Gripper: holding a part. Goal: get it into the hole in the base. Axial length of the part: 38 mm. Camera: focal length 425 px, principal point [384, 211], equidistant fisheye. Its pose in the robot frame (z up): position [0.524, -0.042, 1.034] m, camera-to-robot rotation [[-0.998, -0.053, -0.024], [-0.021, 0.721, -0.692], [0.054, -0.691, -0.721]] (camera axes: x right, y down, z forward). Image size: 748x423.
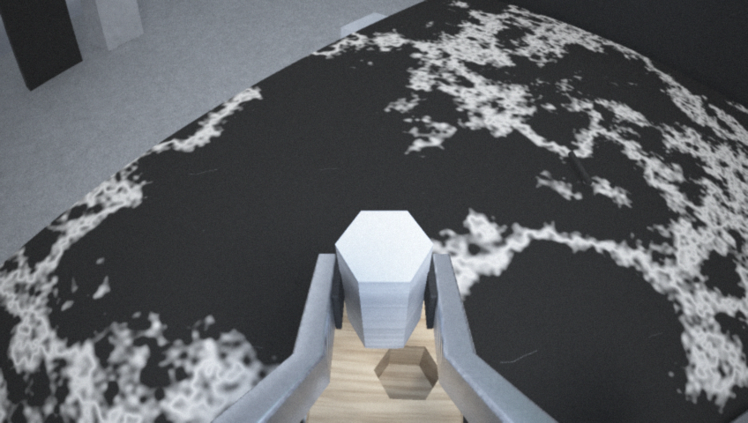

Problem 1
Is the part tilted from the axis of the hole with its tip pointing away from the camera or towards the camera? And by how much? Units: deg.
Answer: 5 deg away
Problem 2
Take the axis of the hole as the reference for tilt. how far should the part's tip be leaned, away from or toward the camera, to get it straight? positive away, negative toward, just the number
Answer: -5°
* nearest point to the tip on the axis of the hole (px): [419, 328]
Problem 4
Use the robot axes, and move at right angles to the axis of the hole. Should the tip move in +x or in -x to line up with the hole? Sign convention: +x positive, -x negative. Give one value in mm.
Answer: -10
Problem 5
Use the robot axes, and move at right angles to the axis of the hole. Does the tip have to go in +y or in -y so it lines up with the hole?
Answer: +y
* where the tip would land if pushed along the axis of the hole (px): [379, 363]
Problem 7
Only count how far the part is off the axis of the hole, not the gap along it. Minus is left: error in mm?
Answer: -10 mm
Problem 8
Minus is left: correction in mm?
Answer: 10 mm
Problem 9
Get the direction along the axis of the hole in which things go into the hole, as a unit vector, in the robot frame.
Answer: [0.00, 0.00, -1.00]
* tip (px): [384, 319]
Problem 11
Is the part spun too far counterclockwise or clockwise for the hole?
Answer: Counterclockwise
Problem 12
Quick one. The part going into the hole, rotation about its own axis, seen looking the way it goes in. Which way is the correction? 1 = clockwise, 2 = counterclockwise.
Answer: 1
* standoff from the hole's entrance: 33 mm
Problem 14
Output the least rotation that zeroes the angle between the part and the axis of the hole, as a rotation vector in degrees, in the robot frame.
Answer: [5, -3, 0]
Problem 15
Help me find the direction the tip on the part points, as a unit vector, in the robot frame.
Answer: [-0.05, -0.09, -0.99]
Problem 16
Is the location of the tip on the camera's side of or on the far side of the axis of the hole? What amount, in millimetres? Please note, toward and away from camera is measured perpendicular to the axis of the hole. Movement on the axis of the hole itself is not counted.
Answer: 1 mm to the far side
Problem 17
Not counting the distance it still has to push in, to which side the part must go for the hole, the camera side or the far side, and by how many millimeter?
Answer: To the camera side, 1 mm.
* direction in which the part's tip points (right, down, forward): [0.00, 0.63, 0.78]
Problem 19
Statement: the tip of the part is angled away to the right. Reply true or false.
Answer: true
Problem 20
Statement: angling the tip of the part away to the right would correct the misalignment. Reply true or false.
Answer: false
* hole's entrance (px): [408, 371]
